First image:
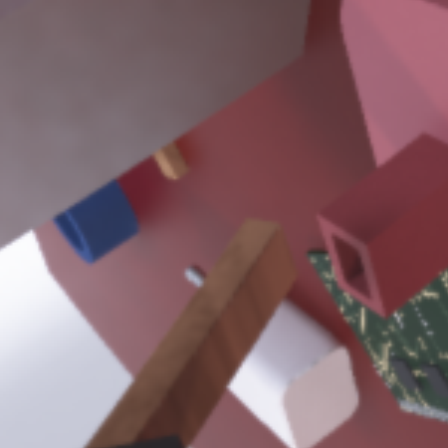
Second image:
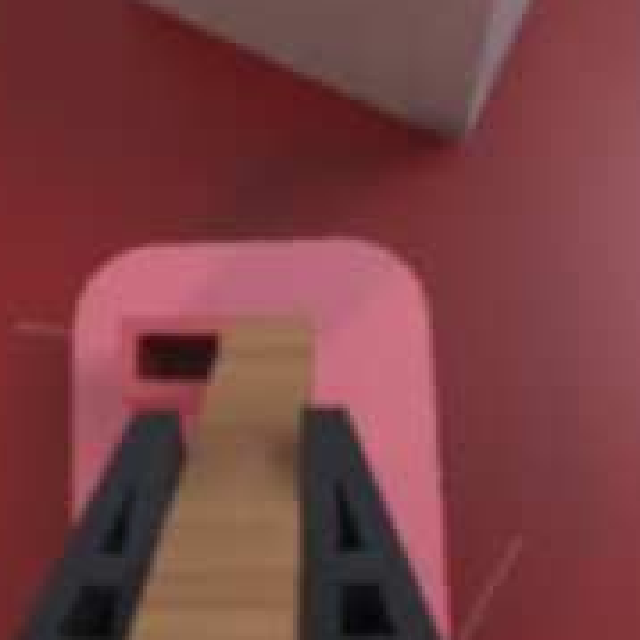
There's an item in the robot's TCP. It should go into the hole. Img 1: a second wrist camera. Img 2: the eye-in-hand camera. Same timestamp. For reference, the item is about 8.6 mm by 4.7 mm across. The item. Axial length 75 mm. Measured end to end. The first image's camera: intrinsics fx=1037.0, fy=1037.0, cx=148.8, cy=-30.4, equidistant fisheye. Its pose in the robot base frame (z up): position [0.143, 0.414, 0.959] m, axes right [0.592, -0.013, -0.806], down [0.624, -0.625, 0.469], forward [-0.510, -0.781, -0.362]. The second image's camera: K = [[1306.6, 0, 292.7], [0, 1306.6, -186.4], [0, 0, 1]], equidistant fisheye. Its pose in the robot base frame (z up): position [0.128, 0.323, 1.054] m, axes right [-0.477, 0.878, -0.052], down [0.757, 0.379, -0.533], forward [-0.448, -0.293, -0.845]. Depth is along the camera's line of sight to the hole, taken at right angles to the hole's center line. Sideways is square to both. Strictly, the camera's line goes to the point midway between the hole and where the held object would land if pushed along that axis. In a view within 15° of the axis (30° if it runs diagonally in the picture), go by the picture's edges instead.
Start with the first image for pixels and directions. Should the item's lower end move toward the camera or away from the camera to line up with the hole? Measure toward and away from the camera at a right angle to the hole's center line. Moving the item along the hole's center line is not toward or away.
Away

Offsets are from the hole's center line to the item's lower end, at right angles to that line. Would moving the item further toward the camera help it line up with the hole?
No

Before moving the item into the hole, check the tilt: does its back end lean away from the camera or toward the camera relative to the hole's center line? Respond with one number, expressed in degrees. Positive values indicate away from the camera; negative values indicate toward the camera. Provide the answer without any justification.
-18.4

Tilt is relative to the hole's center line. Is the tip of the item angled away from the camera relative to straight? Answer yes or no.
yes

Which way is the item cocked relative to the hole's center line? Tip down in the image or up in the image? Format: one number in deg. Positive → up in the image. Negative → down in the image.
+18.0
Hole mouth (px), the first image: (351, 267)
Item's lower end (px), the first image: (272, 247)
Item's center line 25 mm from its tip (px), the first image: (160, 415)
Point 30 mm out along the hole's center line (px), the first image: (153, 412)
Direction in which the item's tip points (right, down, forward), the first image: [0.51, -0.52, 0.69]
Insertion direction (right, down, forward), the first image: [0.81, -0.47, 0.36]
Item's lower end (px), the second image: (270, 338)
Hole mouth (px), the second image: (178, 356)
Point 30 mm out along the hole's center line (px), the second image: (131, 305)
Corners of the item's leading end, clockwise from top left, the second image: (226, 317), (312, 314), (314, 358), (229, 361)
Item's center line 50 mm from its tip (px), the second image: (234, 546)
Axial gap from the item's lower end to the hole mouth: 9 mm
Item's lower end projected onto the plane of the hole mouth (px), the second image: (276, 351)
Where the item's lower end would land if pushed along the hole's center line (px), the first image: (332, 203)

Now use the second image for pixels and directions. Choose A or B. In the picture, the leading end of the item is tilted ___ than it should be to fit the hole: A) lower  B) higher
B

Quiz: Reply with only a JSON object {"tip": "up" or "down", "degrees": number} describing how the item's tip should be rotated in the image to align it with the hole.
{"tip": "down", "degrees": 25.5}
